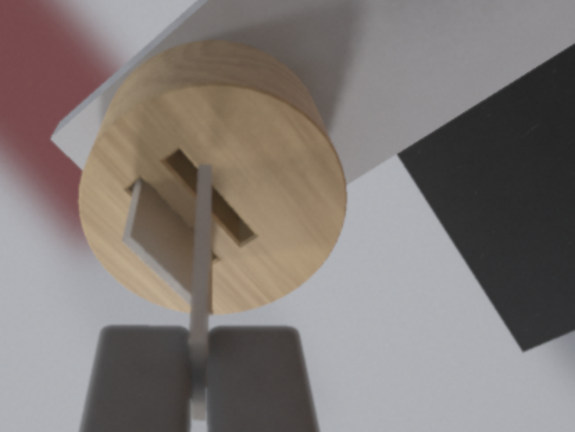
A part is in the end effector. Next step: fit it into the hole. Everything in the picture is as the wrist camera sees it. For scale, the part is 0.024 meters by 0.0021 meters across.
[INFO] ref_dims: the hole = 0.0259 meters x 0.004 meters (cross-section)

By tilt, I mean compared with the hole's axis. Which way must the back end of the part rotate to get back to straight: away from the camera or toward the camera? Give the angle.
Toward the camera, 15°
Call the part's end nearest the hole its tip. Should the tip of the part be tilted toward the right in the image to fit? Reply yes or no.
no
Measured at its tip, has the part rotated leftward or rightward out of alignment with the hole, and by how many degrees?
Rightward, 2°
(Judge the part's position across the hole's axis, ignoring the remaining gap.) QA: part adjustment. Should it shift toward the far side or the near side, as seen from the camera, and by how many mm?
Far side, 7 mm
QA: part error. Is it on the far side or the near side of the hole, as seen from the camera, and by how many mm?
Near side, 7 mm
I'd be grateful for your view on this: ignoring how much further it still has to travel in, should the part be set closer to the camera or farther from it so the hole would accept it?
farther
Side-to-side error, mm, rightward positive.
-1 mm
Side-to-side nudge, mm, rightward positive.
1 mm
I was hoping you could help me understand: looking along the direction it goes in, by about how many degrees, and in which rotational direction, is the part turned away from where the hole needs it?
39° clockwise
